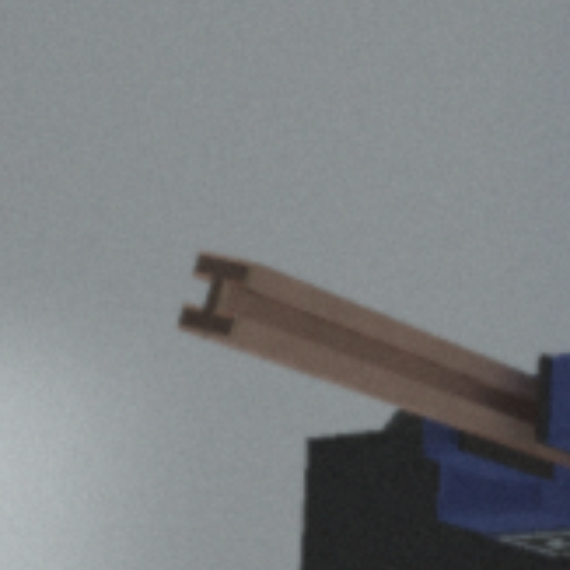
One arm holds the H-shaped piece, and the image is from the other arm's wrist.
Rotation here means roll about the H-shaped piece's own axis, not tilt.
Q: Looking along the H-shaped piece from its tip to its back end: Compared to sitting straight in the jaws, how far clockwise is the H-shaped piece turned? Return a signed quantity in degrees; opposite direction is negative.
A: +17
